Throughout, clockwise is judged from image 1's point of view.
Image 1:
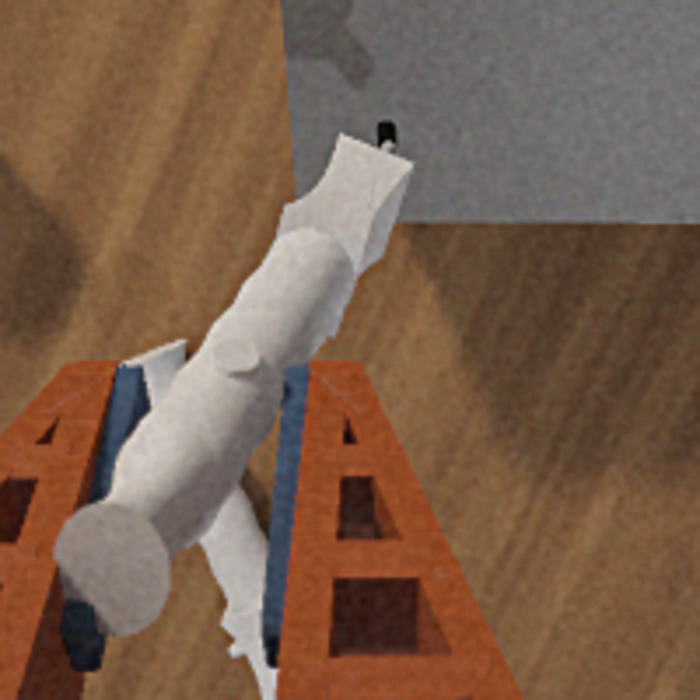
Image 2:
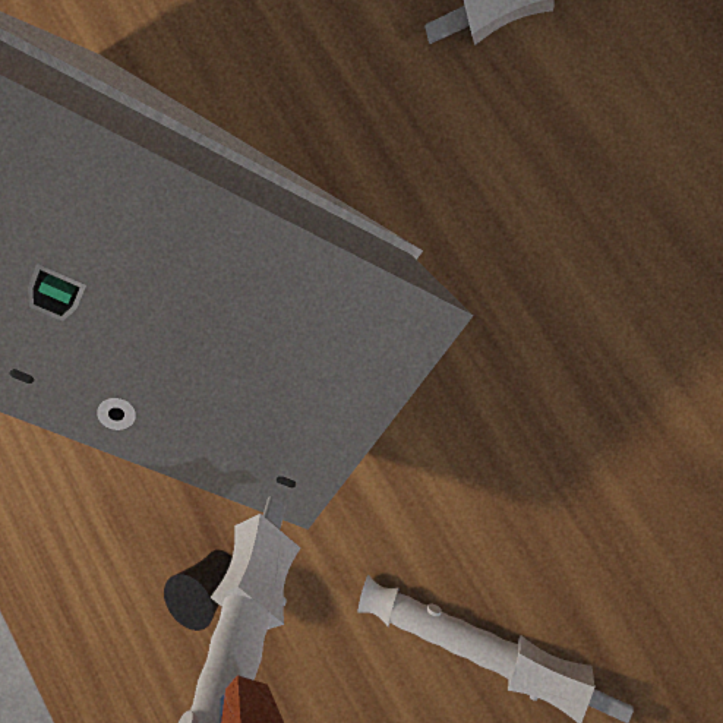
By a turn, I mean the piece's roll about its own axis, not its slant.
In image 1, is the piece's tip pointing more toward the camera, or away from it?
away
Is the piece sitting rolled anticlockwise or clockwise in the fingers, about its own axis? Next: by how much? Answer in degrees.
clockwise, 17°
